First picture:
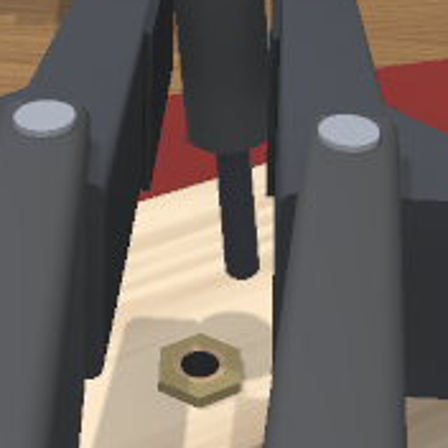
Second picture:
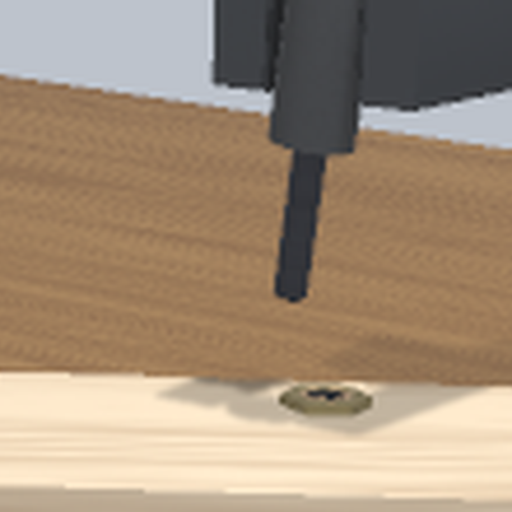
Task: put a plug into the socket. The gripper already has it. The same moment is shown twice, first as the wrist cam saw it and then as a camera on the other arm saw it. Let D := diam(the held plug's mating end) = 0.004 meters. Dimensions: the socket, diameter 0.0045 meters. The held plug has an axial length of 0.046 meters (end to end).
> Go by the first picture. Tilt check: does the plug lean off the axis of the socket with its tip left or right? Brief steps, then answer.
Tip at [242, 272]
30 mm back along its center line: [222, 30]
If it were straight, that would be at [251, 30]
The difference has a component of 29.2 px left
At about 9.07 px/mm, that's 29.2 / 9.07 = 3.2 mm
Its rear end leans asin(3.2 / 30) = 6° that way, so its tip points right
Answer: right
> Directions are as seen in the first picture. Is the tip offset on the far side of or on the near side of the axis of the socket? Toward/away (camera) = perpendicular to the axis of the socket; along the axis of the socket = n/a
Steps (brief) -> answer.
The first picture: tip at [242, 272], socket at [200, 364]
The second picture: tip at [289, 298], socket at [326, 394]
Let g be the gap along the axis, d the offset away from the first picture's camera, and s the offset to the right in the first picture
s ≈ 4.6 mm
In the first picture it looks 9.5 mm out along the axis: 0.78 g + 0.62 d - 0.01 s = 9.5
In the second picture it looks 10.8 mm out along the axis: 0.97 g - 0.22 d + 0.12 s = 10.8
Solving: g = 10.9 mm, d = 1.6 mm
Answer: far side
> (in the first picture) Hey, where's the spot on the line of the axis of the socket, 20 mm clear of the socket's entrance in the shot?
[204, 208]
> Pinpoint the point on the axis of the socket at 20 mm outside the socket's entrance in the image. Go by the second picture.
[335, 223]
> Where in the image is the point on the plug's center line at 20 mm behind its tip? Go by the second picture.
[313, 126]
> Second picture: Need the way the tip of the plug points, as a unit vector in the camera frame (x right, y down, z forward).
[-0.13, 0.90, 0.42]
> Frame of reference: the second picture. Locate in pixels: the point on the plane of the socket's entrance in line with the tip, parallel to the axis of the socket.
[285, 391]
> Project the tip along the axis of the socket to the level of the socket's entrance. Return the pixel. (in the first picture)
[239, 356]
